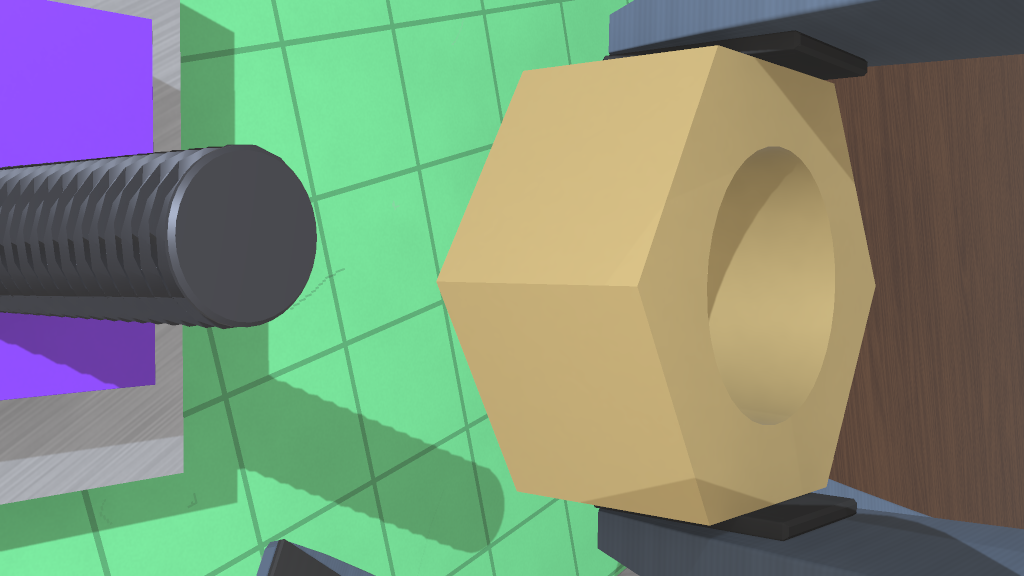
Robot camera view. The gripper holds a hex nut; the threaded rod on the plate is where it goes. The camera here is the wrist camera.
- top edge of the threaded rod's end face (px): (249, 150)
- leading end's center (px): (587, 281)

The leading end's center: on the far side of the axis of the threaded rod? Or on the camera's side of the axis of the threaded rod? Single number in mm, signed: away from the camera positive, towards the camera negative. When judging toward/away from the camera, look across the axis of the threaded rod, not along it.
2.0
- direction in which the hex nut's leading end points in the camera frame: [-0.77, -0.02, 0.64]
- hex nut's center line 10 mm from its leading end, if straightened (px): (693, 284)
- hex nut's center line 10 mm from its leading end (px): (693, 284)
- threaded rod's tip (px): (250, 236)
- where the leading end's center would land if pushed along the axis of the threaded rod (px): (265, 275)
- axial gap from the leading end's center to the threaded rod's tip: 42.3 mm

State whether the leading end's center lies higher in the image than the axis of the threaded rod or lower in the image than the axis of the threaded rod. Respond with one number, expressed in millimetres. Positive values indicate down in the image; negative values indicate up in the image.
4.1
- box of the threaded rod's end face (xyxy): [175, 150, 315, 322]
